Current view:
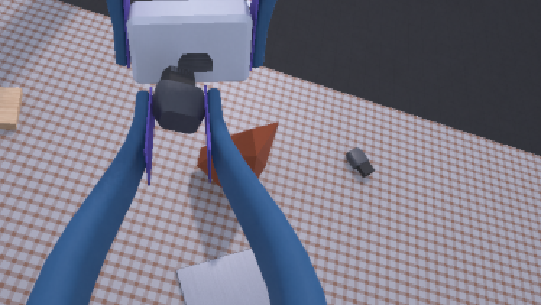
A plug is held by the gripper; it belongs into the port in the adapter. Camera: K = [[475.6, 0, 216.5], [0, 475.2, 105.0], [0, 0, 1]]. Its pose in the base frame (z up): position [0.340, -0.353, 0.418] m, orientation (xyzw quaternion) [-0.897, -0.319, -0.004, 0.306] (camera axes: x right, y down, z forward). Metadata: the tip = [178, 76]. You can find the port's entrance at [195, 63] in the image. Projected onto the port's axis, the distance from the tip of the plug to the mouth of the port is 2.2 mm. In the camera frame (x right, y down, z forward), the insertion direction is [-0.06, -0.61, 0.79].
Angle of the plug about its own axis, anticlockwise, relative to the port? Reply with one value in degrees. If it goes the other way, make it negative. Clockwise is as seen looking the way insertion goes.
-20

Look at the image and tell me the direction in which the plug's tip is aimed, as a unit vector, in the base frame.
[-0.56, 0.77, -0.31]

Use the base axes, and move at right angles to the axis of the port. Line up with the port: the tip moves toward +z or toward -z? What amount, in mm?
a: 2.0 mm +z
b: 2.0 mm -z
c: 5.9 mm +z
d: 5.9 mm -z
c

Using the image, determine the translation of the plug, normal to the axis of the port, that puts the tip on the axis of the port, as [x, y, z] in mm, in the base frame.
[3.8, 5.2, 5.9]

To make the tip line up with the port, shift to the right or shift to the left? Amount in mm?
7.1 mm right

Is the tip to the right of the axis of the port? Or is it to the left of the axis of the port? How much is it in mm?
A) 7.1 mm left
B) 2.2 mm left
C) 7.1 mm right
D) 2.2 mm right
A

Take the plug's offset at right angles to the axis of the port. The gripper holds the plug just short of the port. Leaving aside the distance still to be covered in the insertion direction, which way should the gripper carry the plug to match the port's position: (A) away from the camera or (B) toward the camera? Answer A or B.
B

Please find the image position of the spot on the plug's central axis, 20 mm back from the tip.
[179, 106]

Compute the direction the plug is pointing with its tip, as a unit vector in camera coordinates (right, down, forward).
[-0.07, -0.62, 0.78]

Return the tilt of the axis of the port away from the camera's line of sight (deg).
33

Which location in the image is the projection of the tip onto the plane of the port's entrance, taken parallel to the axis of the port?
[178, 73]

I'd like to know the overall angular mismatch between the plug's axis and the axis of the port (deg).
1
